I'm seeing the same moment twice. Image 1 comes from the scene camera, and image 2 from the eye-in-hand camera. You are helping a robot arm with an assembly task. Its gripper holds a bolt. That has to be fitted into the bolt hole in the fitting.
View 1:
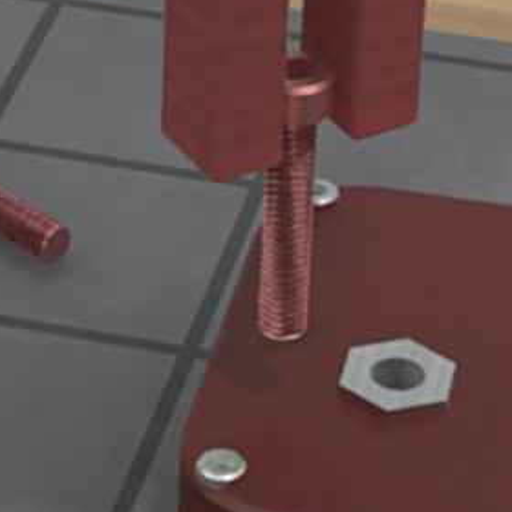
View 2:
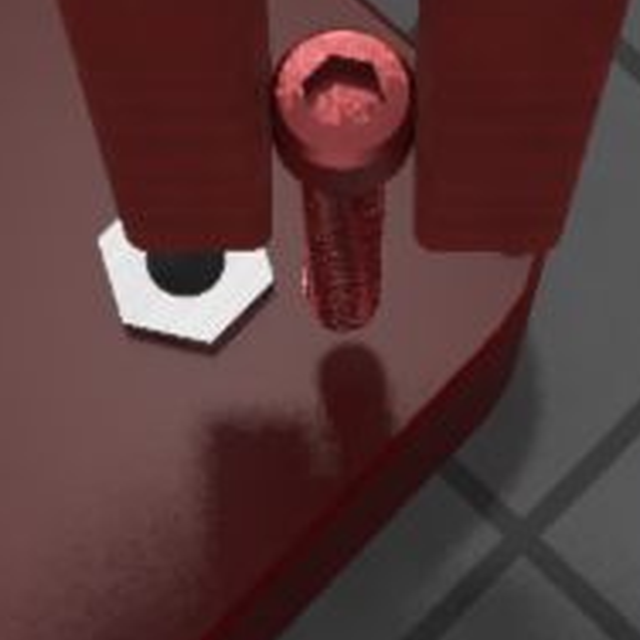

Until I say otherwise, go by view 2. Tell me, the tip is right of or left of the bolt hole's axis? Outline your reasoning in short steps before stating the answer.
Tip at (343, 298), bolt hole at (185, 259)
Gap along the axis ≈ 6.4 mm
Pushed straight in, it lands at (343, 330)
Its miss has a component of 148.4 px right
Scale that way ≈ 14.28 px/mm
Offset = 148.4 / 14.28 = 10.4 mm
So: right

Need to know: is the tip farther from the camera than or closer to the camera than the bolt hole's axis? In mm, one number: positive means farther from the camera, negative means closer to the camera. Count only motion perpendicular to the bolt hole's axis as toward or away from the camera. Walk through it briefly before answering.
View 2: tip at (343, 298), bolt hole at (185, 259)
View 1: tip at (281, 327), bolt hole at (397, 374)
Let g be the gap along the axis, d the offset away from view 2's camera, and s the offset to the right in view 2
s ≈ 10.4 mm
In view 2 it looks -4.6 mm out along the axis: 0.36 g + 0.93 d - 0.09 s = -4.6
In view 1 it looks 3.8 mm out along the axis: 0.81 g - 0.44 d - 0.4 s = 3.8
Solving: g = 6.4 mm, d = -6.4 mm
So: -6.4
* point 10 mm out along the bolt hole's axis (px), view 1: (403, 294)
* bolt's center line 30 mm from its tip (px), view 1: (295, 75)
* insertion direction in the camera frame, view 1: [-0.03, 0.86, 0.51]
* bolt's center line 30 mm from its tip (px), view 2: (343, 99)
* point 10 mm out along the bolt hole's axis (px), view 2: (173, 204)
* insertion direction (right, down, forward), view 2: [0.00, 0.14, 0.99]
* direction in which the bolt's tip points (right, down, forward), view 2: [0.00, 0.15, 0.99]
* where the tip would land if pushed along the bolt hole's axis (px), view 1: (279, 378)
